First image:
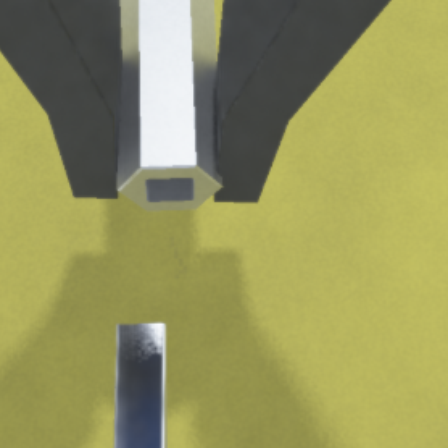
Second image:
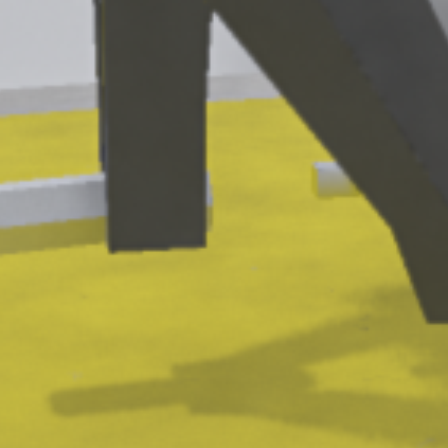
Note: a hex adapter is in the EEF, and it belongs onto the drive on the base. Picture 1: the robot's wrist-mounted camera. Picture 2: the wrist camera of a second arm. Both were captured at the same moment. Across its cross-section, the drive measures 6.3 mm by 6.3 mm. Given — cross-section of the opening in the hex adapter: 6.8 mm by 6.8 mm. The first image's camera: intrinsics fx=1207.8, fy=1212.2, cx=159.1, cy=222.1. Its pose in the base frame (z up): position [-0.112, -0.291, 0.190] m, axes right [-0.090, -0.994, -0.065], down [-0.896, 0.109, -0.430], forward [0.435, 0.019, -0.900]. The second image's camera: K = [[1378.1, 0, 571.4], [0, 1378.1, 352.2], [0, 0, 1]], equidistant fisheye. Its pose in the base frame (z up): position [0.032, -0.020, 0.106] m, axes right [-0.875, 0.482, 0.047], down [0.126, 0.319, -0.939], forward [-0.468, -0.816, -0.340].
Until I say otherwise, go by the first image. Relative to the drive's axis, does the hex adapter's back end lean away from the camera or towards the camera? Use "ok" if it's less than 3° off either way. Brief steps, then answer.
Leading end at [170, 190]
30 mm back along its center line: [165, 14]
If it were straight, that would be at [171, 11]
The difference has a component of 3.0 px away from the camera
At about 3.9 px/mm, that's 3.0 / 3.9 = 0.8 mm
Its back end leans asin(0.8 / 30) = 2° that way, so its leading end points towards the camera
Answer: ok
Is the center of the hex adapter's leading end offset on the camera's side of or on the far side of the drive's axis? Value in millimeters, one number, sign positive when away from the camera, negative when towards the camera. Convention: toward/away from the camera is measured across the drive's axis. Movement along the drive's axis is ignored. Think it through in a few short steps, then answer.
The first image: leading end at [170, 190], drive at [142, 332]
The second image: leading end at [207, 197], drive at [314, 180]
Let g be the gap along the axis, d the offset away from the first image's camera, and s the offset to the right in the first image
s ≈ 3.5 mm
In the first image it looks 19.8 mm out along the axis: 0.94 g - 0.35 d = 19.8
In the second image it looks 1.9 mm across the axis (down is positive): 0.99 d - 0.16 s = 1.9
Solving: g = 22.0 mm, d = 2.5 mm
Answer: 2.5
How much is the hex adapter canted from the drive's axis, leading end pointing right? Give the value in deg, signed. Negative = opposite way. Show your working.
Leading end at [170, 190]
30 mm back along its center line: [165, 14]
If it were straight, that would be at [171, 11]
The difference has a component of 5.2 px left
At about 6.63 px/mm, that's 5.2 / 6.63 = 0.8 mm
Its back end leans asin(0.8 / 30) = 2° that way, so its leading end points right
Answer: 2
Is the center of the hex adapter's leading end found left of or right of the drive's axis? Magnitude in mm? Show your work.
Leading end at [170, 190], drive at [142, 332]
Gap along the axis ≈ 22.0 mm
Pushed straight on, it lands at [169, 339]
Its miss has a component of 26.5 px right
Scale that way ≈ 7.63 px/mm
Offset = 26.5 / 7.63 = 3.5 mm
Answer: Right, 3.5 mm
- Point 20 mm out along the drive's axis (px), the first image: [144, 194]
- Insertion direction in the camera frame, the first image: [-0.01, 0.90, -0.43]
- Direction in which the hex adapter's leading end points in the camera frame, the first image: [0.02, 0.89, -0.45]
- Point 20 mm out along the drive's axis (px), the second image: [219, 187]
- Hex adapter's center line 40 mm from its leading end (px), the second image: [13, 217]
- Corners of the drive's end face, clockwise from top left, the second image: [311, 162], [318, 168], [318, 199], [311, 192]
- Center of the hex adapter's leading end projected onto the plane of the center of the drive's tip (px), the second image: [311, 190]
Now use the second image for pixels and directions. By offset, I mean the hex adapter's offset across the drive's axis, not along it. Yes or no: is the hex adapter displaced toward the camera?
No
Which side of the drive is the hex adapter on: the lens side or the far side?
the far side
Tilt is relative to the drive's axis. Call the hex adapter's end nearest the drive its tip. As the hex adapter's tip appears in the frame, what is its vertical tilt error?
Tip tilted up
